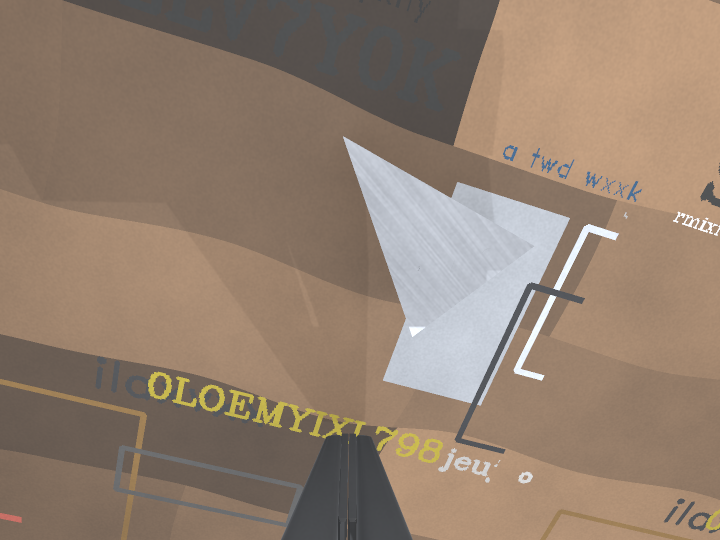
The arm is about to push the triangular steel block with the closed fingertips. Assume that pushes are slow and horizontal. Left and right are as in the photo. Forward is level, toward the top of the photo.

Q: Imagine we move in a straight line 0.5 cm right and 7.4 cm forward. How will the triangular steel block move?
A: It slides, and turns clockwise by about 15° (seen from above).

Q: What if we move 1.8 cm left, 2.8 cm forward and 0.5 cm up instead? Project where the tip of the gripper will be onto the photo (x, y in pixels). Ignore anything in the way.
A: [276, 369]
